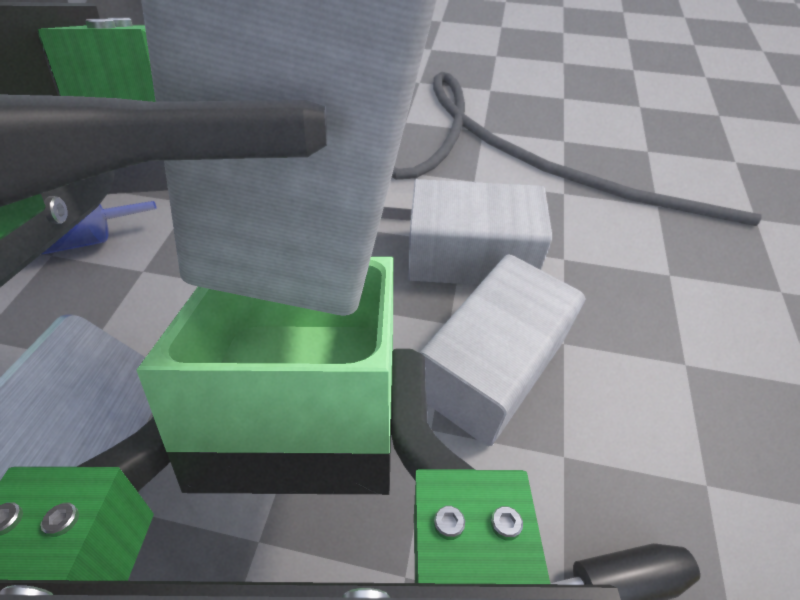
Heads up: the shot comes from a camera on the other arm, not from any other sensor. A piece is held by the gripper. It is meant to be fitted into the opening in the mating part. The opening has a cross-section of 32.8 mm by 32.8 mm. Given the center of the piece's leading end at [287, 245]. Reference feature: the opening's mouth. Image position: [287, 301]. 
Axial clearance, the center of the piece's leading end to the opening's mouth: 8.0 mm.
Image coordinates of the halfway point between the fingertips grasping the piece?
[329, 97]
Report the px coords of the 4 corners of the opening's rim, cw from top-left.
[225, 259], [382, 260], [374, 360], [156, 358]
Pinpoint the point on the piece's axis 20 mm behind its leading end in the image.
[295, 147]
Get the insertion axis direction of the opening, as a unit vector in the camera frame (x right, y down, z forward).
[0.00, 0.85, 0.52]
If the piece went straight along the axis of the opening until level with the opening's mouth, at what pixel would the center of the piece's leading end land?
[292, 283]
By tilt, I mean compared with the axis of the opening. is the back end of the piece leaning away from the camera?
no
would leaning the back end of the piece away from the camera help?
yes
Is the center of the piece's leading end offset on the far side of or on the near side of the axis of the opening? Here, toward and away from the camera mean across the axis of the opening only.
far side
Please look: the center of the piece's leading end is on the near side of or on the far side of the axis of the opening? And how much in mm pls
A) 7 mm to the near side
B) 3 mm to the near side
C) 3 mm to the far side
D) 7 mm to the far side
D
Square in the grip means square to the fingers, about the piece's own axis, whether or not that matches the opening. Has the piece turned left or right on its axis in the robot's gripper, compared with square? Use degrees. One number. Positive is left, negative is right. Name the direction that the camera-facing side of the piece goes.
6
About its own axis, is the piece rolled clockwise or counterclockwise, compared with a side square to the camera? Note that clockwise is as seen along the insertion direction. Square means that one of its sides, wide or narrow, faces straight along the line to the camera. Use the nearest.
clockwise
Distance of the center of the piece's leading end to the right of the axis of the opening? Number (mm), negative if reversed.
1
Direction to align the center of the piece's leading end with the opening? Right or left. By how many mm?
1 mm left
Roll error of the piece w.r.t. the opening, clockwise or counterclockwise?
clockwise
